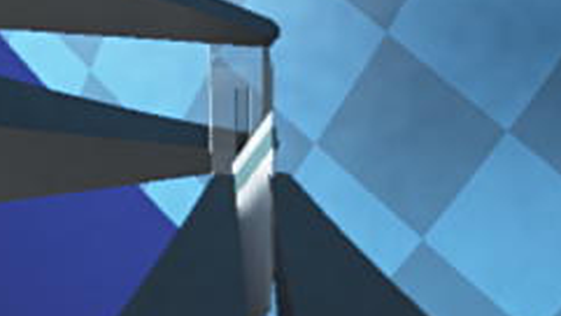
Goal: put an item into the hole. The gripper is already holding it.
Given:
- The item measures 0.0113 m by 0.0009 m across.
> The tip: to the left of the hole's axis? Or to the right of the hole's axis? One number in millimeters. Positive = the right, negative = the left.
1.6
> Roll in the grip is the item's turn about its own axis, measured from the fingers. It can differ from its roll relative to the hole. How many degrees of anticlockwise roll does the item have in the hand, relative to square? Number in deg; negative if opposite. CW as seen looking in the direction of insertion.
-30
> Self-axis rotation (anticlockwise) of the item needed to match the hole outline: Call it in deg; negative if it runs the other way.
31
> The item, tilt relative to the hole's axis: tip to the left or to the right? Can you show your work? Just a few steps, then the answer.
Tip at (254,139)
30 mm back along its center line: (246,272)
If it were straight, that would be at (272,251)
The difference has a component of 28.4 px to the left
At about 8.45 px/mm, that's 28.4 / 8.45 = 3.4 mm
Its back end leans asin(3.4 / 30) = 7° that way, so its tip points to the right
Final answer: Right
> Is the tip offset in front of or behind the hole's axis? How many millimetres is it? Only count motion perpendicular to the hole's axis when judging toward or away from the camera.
In front, 4.4 mm
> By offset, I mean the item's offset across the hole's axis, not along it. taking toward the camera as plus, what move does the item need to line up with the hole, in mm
-4.4 mm
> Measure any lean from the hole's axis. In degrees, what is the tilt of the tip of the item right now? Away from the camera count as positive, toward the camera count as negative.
-5°
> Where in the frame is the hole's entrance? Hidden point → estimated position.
(242,123)
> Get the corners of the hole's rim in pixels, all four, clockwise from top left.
(235,90), (248,89), (248,155), (236,156)
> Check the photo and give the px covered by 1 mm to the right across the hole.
5.9
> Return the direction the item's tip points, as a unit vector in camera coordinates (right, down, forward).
[0.07, -0.36, 0.93]
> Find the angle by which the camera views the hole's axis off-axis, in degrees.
26°
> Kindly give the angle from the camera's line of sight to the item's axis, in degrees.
33°
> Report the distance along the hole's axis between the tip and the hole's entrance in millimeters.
15.3 mm
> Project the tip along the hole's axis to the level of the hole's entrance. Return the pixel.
(248,98)
